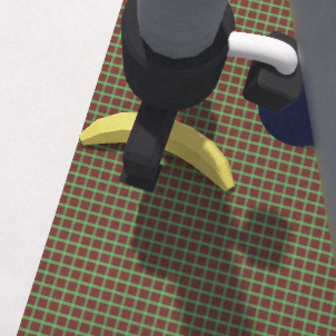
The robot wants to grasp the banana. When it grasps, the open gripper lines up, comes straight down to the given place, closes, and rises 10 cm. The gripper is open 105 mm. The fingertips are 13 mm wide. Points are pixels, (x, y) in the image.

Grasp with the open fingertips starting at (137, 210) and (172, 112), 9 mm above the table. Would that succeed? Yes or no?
Yes
